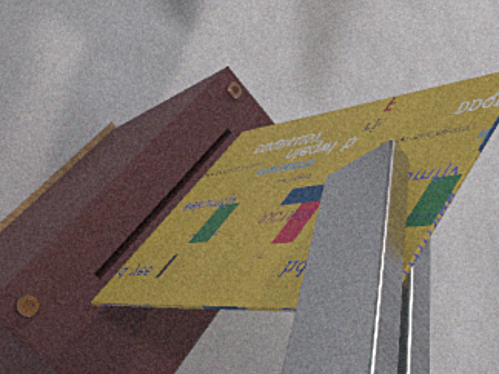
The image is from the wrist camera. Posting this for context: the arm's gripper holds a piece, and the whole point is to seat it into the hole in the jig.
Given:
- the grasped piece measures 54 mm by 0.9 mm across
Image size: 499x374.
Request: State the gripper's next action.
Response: Tilt the piece's back end 7 deg up in the image and 7 deg farther from the camera, pivoting on its tip. Turn it 3 deg clockwise, as seen from its back end. Shift the piece 4 mm up in the image and 8 mm farther from the camera. Then guide it straight in.
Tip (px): (174, 211)
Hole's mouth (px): (170, 195)
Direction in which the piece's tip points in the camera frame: [-0.74, 0.09, 0.67]
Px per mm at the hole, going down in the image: 4.2
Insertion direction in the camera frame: [-0.77, 0.24, 0.59]

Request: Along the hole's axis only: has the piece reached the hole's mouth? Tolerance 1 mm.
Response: No
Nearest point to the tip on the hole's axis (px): (194, 185)
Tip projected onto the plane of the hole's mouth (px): (149, 220)
